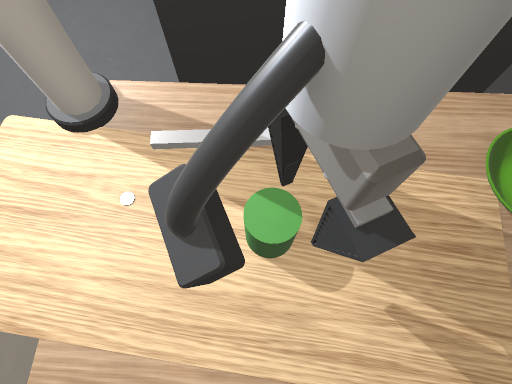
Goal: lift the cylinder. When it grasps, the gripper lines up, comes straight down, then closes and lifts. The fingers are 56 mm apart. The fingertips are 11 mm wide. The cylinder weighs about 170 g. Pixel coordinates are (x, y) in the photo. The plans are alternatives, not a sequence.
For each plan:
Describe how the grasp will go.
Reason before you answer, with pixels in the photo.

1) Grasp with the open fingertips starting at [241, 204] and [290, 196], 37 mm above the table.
Way in: clear.
The fingers overlap it by 37 mm from their tips.
They meet a corner or a slope.
That's too steep for friction to hold.
Answer: It slips out as the fingers close.

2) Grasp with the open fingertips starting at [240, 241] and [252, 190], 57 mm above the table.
Way in: clear.
The fingers overlap it by 17 mm from their tips.
They meet a corner or a slope.
That's too steep for friction to hold.
Answer: It slips out as the fingers close.
